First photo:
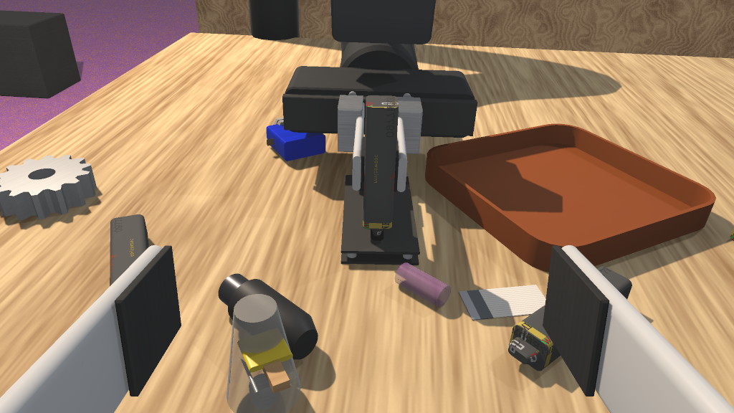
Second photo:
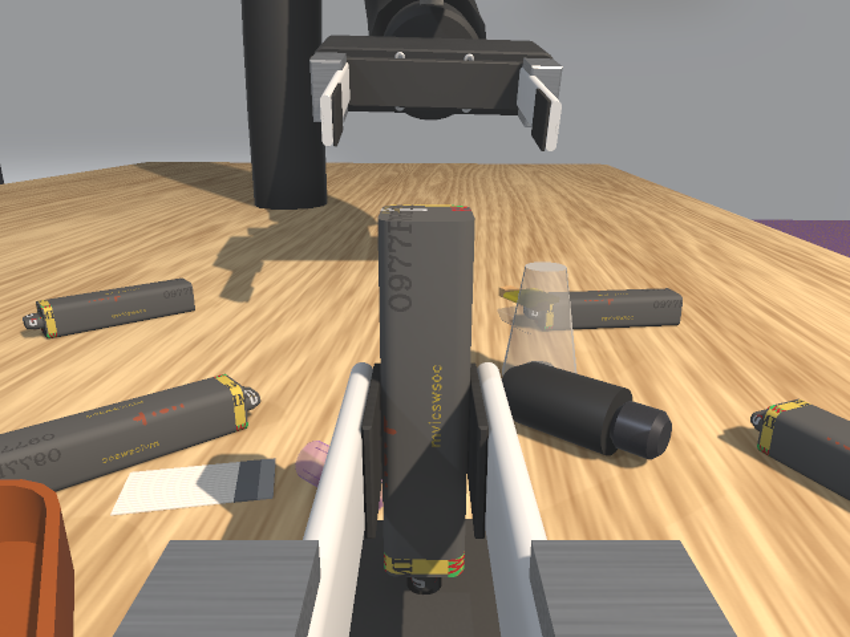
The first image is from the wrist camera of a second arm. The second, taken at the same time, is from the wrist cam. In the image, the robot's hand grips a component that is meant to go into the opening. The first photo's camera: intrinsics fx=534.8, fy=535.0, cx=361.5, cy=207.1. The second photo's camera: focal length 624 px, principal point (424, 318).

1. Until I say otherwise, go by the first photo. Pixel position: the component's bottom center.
(377, 231)

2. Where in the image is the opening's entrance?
(377, 233)

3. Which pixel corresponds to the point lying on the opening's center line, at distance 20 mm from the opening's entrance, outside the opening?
(378, 201)

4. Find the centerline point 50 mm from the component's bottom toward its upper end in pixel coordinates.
(380, 145)

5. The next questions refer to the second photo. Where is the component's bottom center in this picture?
(423, 574)

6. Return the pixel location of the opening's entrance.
(423, 569)

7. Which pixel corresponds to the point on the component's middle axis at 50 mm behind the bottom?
(425, 341)

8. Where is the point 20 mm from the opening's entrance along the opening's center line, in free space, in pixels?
(423, 484)

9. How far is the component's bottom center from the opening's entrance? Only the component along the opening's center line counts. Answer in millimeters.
0.2 mm

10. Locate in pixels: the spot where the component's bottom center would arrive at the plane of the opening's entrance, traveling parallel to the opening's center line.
(423, 575)

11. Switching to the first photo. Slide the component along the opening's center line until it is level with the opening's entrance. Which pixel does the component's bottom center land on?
(377, 231)

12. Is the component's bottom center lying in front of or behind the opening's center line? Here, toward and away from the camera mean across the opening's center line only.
Behind

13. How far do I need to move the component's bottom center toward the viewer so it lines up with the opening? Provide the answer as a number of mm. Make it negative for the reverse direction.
1.6

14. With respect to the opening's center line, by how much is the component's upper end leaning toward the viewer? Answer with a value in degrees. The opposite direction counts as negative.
0

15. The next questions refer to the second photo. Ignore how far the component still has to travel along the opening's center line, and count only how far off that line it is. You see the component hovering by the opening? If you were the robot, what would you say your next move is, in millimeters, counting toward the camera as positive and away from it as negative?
-1.6 mm

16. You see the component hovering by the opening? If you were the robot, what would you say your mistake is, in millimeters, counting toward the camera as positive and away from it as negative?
+1.6 mm
